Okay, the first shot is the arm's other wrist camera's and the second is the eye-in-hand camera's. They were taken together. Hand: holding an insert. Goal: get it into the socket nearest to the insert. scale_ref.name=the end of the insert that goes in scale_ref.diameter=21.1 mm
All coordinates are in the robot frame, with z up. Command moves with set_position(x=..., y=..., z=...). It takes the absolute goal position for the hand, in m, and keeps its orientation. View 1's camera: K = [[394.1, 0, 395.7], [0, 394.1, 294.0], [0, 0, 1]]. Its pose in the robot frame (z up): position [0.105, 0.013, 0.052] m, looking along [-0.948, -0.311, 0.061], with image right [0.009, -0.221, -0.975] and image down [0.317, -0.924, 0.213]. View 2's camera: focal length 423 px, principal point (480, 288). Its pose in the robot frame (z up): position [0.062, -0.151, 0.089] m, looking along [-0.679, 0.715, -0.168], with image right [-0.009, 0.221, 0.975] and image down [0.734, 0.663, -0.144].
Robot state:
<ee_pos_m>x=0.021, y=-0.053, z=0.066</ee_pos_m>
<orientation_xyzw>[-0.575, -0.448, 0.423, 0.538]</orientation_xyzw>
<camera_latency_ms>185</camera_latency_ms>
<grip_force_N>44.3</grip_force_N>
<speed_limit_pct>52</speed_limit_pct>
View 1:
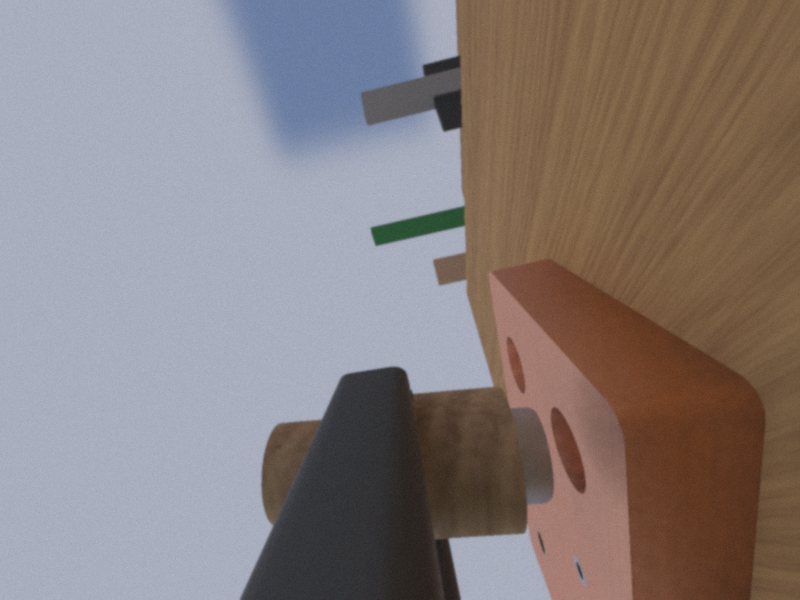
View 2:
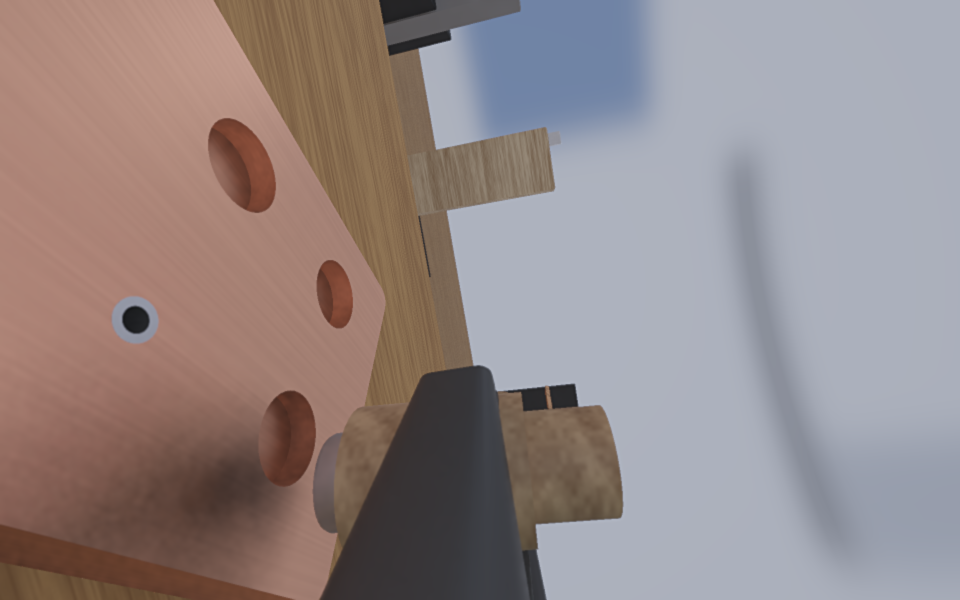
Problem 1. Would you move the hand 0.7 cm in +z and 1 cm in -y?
set_position(x=0.021, y=-0.063, z=0.073)
